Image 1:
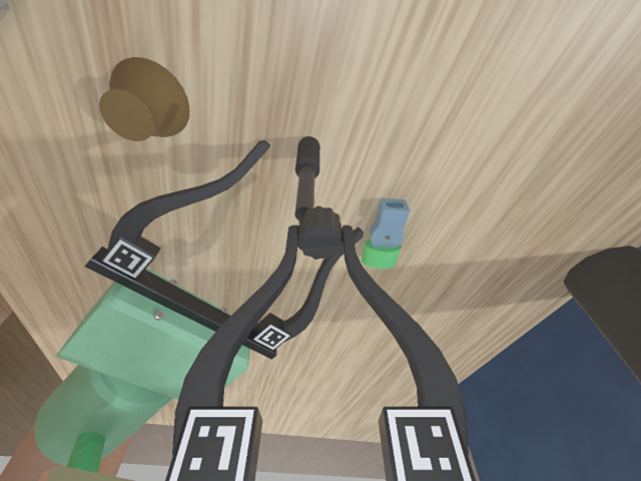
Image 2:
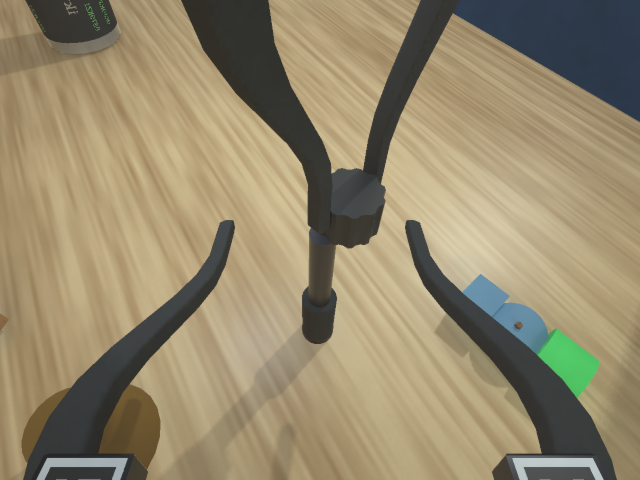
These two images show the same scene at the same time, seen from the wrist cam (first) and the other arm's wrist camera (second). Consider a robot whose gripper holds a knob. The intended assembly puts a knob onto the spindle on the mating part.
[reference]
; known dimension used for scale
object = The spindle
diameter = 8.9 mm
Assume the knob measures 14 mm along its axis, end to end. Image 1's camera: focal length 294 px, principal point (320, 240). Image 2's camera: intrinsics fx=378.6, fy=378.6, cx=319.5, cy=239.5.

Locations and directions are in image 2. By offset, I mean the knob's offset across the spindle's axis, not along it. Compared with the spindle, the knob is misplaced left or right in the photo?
Right

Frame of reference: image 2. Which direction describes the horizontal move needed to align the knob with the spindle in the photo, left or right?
Left

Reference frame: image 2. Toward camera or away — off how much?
4 mm away from the camera.

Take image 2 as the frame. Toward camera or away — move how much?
4 mm toward the camera.
